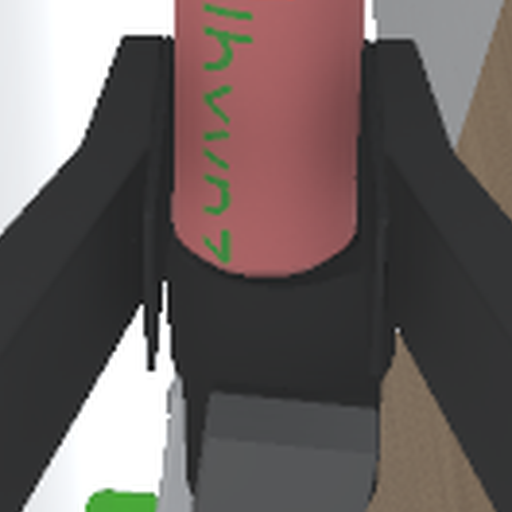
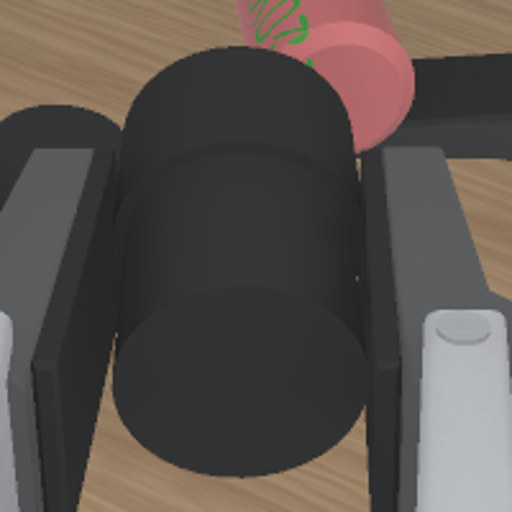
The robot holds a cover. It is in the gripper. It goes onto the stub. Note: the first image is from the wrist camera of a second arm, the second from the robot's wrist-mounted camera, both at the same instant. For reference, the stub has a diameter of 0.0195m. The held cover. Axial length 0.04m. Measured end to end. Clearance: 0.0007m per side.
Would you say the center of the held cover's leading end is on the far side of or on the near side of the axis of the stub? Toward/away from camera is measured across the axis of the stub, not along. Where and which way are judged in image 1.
Far side
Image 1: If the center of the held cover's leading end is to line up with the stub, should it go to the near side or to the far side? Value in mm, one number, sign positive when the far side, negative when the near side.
-13.3
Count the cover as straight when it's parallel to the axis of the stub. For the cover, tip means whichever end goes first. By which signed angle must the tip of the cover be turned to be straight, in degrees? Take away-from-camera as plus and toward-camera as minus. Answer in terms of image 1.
+6°
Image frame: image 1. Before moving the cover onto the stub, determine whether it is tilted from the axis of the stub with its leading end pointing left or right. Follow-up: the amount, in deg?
Left, 1 degree
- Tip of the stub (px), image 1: [264, 236]
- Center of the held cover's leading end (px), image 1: [281, 212]
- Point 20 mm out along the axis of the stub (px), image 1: [261, 391]
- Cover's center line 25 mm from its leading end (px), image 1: [282, 377]
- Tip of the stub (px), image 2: [340, 99]
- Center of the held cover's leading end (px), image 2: [237, 143]
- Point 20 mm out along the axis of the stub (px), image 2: [373, 193]
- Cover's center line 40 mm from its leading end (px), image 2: [241, 383]
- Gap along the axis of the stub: 4.8 mm
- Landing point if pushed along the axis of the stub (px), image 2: [233, 122]
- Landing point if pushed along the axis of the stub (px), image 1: [282, 175]
